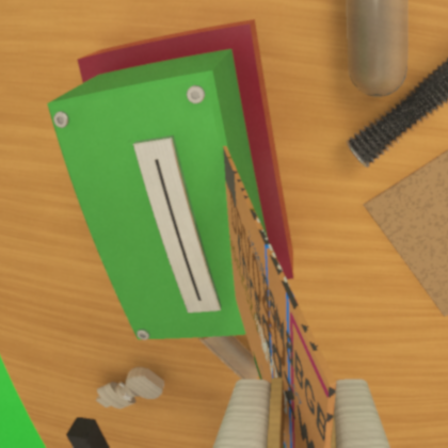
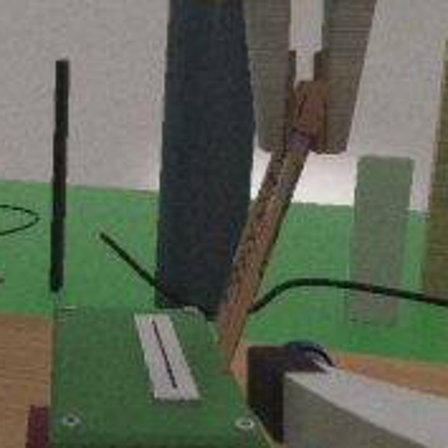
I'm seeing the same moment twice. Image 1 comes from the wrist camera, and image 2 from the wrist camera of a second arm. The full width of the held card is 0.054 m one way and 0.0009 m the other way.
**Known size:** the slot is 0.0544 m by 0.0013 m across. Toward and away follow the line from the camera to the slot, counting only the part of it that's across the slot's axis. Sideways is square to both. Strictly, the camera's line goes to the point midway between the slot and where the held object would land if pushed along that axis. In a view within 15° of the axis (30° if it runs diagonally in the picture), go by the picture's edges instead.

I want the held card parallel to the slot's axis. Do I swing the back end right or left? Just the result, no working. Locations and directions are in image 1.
Left
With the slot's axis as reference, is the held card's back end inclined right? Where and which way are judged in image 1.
Yes
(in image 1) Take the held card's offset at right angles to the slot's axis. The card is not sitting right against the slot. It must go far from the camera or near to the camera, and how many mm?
Far from the camera, by 10 mm.
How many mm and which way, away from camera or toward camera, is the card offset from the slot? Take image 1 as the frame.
10 mm toward the camera.
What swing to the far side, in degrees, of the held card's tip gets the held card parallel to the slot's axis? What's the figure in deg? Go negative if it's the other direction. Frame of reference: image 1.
-7
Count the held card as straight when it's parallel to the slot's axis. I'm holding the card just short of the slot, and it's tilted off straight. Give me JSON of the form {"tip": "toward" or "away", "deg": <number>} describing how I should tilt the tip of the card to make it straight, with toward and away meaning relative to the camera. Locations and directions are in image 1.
{"tip": "toward", "deg": 7}
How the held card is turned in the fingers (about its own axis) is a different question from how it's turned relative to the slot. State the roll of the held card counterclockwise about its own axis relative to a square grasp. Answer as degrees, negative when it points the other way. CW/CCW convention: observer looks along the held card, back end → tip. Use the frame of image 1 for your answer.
0
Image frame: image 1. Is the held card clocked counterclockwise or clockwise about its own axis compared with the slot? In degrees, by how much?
8 degrees clockwise
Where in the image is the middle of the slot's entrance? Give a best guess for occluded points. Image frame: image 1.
(178, 236)
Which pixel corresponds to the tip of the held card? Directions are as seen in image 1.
(230, 229)
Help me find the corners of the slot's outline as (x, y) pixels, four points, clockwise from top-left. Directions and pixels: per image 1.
(155, 162), (159, 162), (200, 298), (197, 298)
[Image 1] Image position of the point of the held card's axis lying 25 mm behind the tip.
(245, 275)
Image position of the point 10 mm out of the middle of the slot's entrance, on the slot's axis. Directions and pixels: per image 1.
(171, 254)
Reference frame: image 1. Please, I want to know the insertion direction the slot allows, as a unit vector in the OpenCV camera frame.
[-0.03, -0.38, 0.92]
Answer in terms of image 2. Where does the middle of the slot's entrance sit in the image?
(162, 350)
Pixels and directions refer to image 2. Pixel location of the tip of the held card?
(218, 343)
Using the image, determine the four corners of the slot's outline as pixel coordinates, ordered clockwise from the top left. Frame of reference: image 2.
(151, 321), (155, 321), (176, 386), (172, 386)
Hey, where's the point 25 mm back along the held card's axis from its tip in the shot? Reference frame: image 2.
(245, 270)
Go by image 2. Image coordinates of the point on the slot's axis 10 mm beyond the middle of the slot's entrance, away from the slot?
(164, 319)
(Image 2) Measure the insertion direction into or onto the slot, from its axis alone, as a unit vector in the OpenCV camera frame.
[-0.04, 0.98, 0.17]
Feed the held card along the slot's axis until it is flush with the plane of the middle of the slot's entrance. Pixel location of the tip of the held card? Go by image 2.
(218, 349)
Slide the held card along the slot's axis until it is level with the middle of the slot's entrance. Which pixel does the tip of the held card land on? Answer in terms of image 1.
(231, 226)
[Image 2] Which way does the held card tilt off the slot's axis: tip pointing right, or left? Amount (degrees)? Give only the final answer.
15 degrees left
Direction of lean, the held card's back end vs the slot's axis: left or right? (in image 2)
Right
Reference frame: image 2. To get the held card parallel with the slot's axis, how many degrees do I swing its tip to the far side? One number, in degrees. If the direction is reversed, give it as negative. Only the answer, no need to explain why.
+3
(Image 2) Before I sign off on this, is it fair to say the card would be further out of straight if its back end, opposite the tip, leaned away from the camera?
Yes
